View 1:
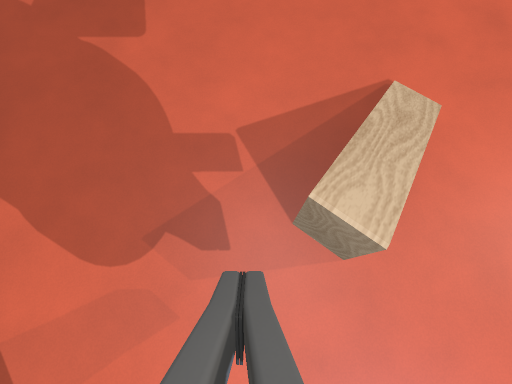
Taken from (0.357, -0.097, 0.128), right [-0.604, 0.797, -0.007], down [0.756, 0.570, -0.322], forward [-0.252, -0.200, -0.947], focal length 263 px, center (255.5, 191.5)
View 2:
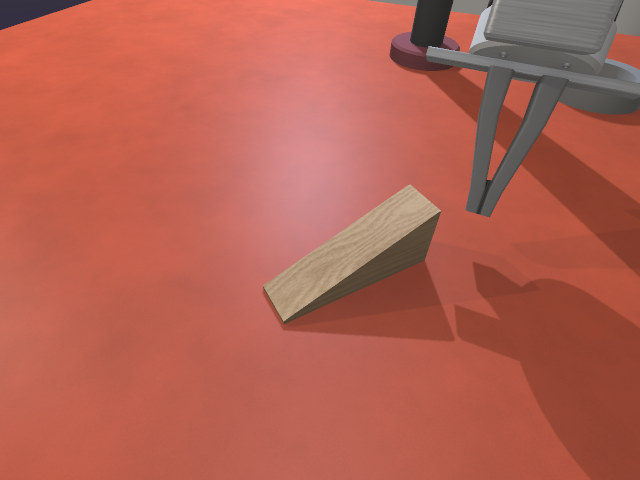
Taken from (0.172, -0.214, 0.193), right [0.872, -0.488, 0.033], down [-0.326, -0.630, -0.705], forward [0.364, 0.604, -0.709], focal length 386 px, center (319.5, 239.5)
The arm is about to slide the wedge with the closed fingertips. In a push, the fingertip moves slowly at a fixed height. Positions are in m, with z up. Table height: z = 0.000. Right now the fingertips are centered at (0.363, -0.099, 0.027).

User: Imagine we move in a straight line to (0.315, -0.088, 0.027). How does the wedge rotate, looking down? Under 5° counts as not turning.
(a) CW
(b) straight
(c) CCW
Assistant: b
